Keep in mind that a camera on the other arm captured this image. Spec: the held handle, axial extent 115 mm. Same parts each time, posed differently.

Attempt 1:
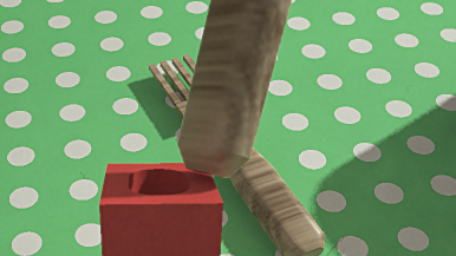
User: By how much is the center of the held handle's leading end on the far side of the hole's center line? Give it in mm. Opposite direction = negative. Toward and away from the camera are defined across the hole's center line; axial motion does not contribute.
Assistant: 0.7

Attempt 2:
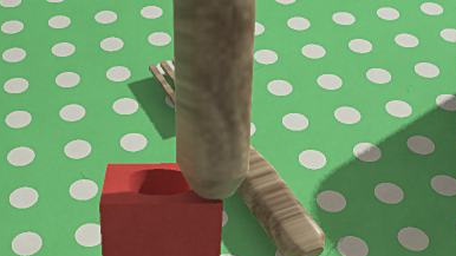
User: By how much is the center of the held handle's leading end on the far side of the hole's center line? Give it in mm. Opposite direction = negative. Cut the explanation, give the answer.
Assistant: -9.6

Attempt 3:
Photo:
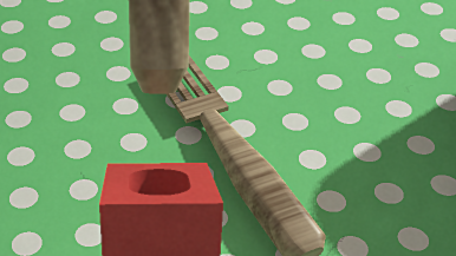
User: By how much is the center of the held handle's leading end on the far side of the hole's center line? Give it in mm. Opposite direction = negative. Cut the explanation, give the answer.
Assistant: 0.0

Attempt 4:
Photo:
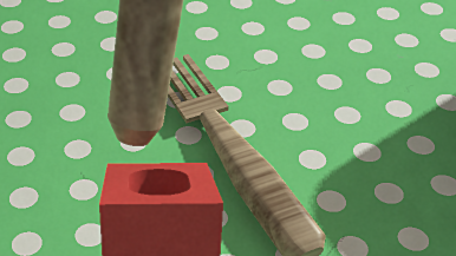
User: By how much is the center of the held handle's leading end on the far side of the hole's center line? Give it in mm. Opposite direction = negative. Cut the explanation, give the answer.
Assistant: 0.5

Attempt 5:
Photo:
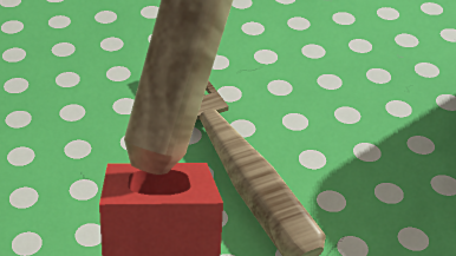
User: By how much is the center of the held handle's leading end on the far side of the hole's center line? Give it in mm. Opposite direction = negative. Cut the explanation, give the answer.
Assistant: 0.0

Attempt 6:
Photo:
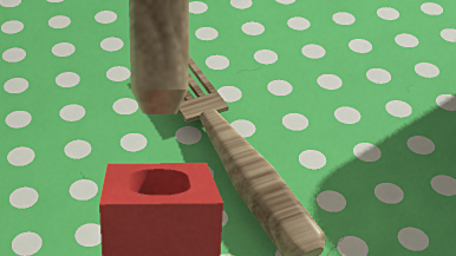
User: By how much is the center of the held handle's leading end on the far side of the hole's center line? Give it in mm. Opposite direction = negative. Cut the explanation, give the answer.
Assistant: 5.1
